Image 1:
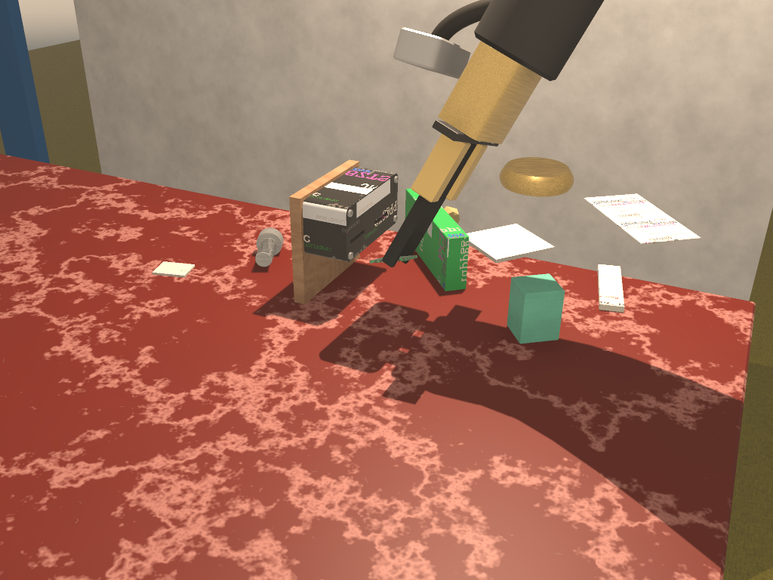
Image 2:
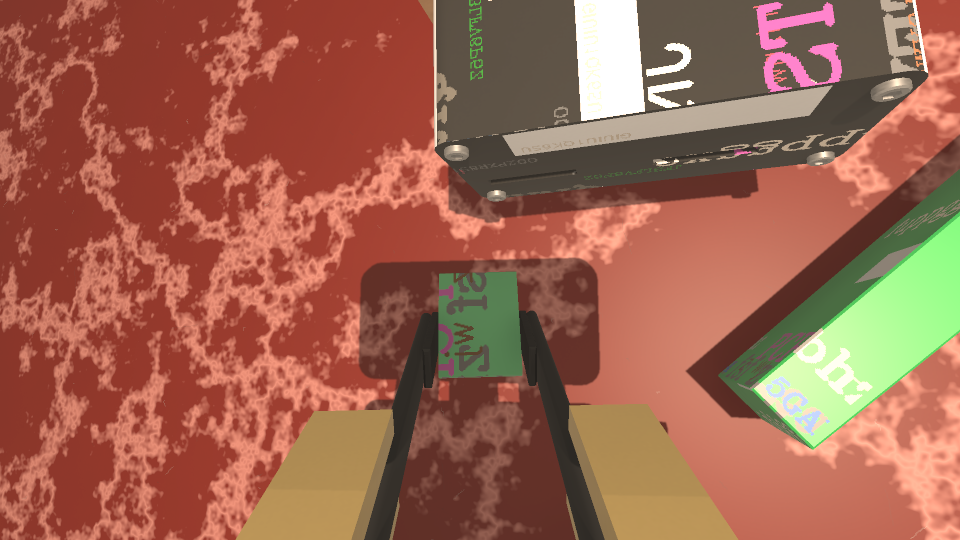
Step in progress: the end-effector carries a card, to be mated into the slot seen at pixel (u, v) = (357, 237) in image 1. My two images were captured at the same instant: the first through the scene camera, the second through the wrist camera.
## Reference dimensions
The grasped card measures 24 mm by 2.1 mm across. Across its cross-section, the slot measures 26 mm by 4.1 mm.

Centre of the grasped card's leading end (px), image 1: x=375, y=260
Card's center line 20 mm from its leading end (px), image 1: x=398, y=258
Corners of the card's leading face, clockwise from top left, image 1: x=369, y=260, x=381, y=257, x=381, y=260, x=369, y=263
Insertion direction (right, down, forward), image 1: [-0.91, -0.20, 0.37]
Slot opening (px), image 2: x=531, y=177
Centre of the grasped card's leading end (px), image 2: x=477, y=273
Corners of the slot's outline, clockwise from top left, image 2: x=487, y=180, x=575, y=169, x=577, y=174, x=491, y=184
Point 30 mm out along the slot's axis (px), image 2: x=535, y=278
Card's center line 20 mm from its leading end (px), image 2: x=479, y=335
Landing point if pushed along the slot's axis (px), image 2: x=475, y=192
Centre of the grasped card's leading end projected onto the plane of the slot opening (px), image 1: x=346, y=254
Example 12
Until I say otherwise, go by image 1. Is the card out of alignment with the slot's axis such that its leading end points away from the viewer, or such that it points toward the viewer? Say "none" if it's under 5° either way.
none
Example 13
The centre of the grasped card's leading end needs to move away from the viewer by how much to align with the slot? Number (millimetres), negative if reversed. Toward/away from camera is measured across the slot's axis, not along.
+14
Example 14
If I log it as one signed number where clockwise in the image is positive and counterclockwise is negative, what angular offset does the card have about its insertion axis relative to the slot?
17.4°
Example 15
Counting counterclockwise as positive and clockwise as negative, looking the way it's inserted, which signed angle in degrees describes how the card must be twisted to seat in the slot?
17.4°
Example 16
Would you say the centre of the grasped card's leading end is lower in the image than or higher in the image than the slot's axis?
Lower
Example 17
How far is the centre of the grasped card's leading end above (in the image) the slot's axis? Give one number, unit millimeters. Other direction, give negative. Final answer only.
-16
